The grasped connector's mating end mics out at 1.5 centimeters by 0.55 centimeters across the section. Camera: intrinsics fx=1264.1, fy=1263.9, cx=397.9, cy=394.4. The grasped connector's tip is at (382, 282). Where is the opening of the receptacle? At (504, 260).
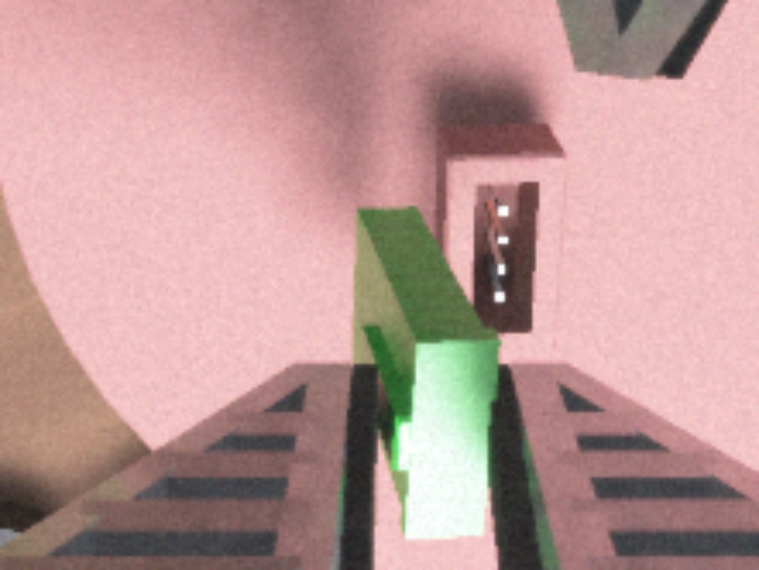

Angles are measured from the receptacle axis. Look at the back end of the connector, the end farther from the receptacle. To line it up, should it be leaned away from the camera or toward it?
Toward it

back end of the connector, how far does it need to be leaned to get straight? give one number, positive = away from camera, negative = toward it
-2°

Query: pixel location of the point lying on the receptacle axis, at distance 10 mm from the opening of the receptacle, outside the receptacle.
(520, 304)

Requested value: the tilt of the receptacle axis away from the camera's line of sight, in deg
24

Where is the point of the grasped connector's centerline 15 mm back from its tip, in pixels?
(413, 355)

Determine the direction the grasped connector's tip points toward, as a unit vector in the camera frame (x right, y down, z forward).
[-0.18, -0.48, 0.86]

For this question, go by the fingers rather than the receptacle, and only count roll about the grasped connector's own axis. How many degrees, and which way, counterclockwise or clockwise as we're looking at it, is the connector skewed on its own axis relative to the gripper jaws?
3 degrees clockwise

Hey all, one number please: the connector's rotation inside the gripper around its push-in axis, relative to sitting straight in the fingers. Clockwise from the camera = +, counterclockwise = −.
3°

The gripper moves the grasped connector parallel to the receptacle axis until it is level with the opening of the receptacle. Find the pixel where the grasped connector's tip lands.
(380, 269)

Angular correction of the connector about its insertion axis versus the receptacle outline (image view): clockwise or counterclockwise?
counterclockwise

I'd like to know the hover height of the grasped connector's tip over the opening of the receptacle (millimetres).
3

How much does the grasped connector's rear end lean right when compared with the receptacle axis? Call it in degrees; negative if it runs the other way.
6
